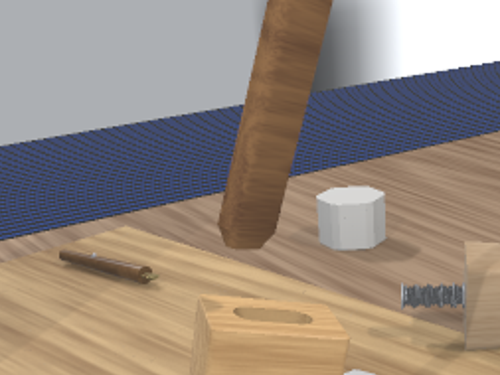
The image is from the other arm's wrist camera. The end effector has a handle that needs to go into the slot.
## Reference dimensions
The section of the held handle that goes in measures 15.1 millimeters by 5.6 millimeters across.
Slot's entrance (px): (273, 315)
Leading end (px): (242, 247)
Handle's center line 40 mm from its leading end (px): (291, 42)
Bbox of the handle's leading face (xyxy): [225, 244, 259, 249]
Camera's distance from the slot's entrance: 21.3 cm
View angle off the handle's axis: 78°
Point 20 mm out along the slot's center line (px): (286, 226)
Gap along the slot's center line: 15.7 mm
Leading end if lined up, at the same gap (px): (283, 245)
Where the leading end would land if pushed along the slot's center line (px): (233, 319)
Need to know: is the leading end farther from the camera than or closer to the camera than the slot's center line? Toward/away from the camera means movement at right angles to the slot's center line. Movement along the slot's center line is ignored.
Closer
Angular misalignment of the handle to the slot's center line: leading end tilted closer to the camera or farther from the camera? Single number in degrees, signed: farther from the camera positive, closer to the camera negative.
-3
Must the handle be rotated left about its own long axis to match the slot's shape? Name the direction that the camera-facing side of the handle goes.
Yes
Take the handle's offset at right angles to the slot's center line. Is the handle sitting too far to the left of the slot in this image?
Yes
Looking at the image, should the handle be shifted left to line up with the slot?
No
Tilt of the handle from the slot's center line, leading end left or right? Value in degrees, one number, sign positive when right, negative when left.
-6
